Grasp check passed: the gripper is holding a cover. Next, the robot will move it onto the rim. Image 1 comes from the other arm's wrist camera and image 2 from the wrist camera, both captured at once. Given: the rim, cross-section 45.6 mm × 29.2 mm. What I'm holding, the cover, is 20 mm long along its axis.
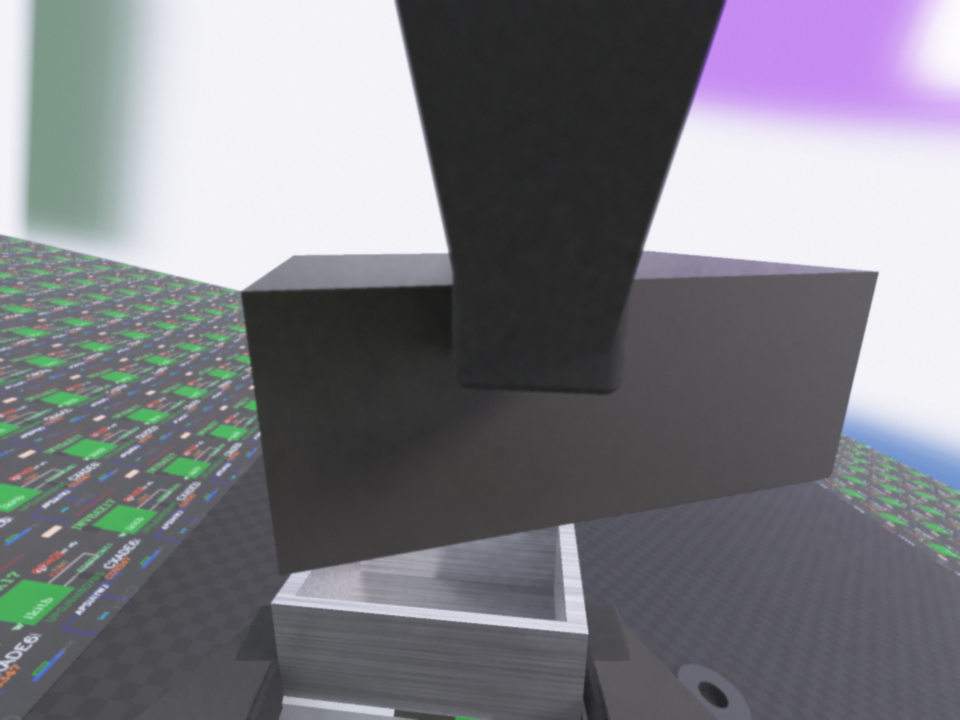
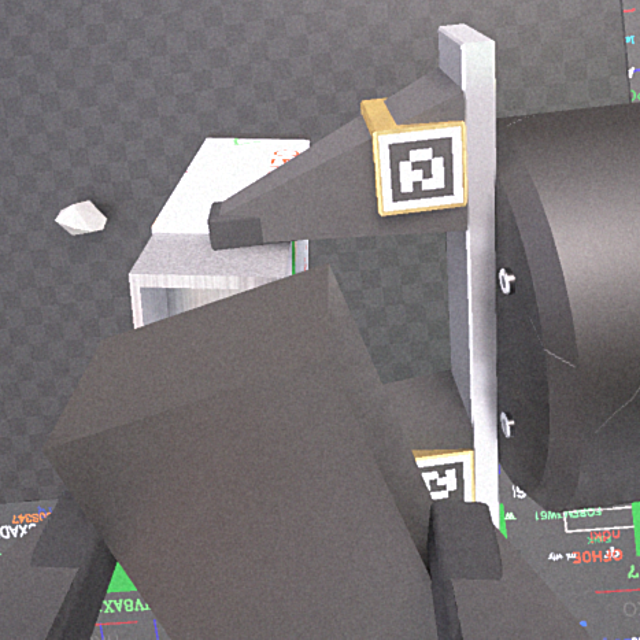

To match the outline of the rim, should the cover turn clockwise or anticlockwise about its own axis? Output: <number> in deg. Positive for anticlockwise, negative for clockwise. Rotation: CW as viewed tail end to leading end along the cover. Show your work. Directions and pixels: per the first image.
Across its leading end, its midline runs from (299, 464) to (707, 414)
Matched to the rim, that would run from (321, 426) to (753, 448)
So it's rolled about 22° anticlockwise
Answer: -22
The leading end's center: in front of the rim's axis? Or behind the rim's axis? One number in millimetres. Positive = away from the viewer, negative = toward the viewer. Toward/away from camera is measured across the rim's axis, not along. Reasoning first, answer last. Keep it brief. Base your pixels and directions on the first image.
The first image: leading end at (527, 436), rim at (443, 551)
The second image: leading end at (283, 436), rim at (212, 376)
Let g be the gap along the axis, d the offset away from the first image's camera, and s the offset to the right in the first image
s ≈ 11.6 mm
In the first image it looks 12.0 mm out along the axis: 0.8 g + 0.6 d - 0.05 s = 12.0
In the second image it looks 12.7 mm across the axis (right is positive): -0.93 d - 0.37 s = 12.7
Solving: g = 29.4 mm, d = -18.3 mm
Answer: -18.3
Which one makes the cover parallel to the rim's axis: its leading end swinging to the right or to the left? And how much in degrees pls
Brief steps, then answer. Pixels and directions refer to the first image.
Leading end at (527, 436)
10 mm back along its center line: (530, 354)
If it were straight, that would be at (530, 354)
The difference has a component of 0.6 px to the left
At about 8.97 px/mm, that's 0.6 / 8.97 = 0.1 mm
Its tail end leans asin(0.1 / 10) = 1° that way, so its leading end points to the right
Answer: 1° left
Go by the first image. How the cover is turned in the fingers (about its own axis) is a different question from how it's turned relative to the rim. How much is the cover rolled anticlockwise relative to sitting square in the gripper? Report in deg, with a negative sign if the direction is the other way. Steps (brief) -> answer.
Across its leading end, its midline runs from (299, 464) to (707, 414)
Square in the fingers, that would run from (321, 426) to (753, 448)
So it's rolled about 22° anticlockwise
Answer: 22
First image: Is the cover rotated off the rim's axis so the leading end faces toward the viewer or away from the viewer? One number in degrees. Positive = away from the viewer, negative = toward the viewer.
1
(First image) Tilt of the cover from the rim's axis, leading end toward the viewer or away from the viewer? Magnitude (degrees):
1° away
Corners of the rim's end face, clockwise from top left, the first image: (346, 496), (571, 512), (588, 633), (270, 603)
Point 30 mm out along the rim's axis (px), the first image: (441, 384)
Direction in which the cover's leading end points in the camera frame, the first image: [0.00, 0.96, 0.28]
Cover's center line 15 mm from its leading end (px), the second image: (275, 526)
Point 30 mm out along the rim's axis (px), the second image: (175, 505)
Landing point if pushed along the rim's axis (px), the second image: (297, 320)
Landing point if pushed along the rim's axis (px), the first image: (519, 641)
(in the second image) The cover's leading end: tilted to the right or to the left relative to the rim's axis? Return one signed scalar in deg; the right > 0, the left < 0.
-1
